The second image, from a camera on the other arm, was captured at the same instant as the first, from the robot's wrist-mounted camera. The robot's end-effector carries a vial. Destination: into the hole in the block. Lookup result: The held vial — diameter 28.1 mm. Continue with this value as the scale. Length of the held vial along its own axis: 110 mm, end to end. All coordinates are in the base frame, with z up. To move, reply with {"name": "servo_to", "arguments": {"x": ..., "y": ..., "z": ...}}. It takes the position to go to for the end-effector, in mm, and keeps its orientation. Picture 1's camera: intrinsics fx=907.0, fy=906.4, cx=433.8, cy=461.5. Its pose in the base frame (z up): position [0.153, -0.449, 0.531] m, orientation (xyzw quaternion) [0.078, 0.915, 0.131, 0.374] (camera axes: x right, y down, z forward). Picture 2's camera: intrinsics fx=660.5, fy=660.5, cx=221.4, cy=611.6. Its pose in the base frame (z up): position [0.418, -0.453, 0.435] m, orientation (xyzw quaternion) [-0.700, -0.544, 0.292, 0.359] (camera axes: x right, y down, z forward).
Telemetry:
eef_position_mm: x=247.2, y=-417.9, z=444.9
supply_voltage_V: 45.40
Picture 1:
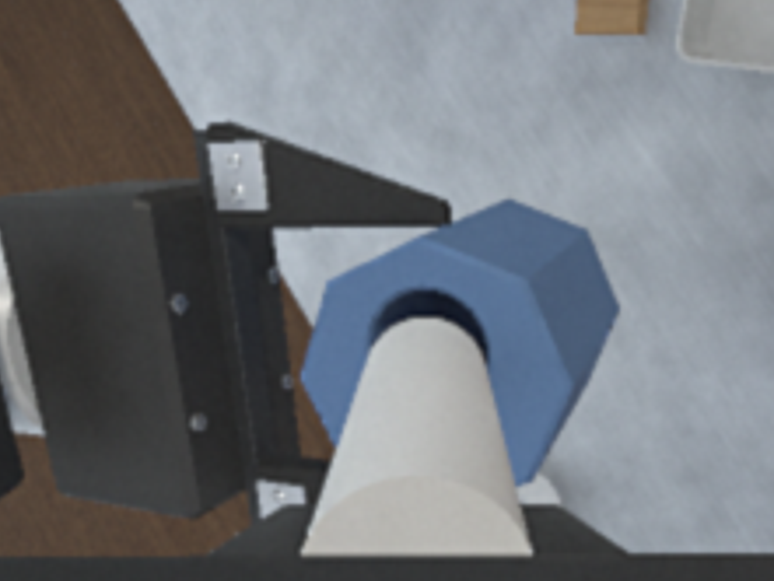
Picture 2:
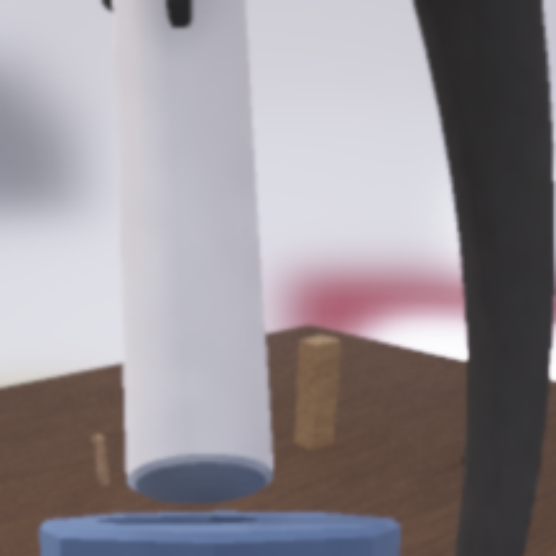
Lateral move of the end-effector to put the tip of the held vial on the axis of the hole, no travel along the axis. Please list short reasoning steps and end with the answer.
Now at x=247.2, y=-417.9, z=444.9
Move by x=0.3, y=-4.7, z=0.7
x: 247.2 + 0.3 = 247.5
y: -417.9 - 4.7 = -422.6
z: 444.9 + 0.7 = 445.6
Answer: {"name": "servo_to", "arguments": {"x": 247.5, "y": -422.6, "z": 445.6}}
